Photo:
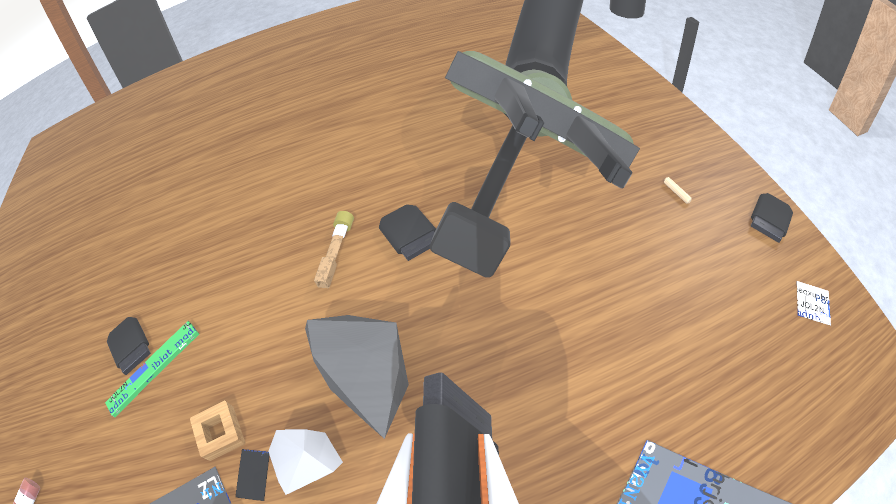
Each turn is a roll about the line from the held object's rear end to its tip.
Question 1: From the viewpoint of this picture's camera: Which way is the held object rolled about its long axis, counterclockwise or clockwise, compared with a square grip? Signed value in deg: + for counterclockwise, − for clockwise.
29.3
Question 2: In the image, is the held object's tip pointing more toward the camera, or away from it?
Away
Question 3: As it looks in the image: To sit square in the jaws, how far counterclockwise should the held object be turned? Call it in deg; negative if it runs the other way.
-29.3
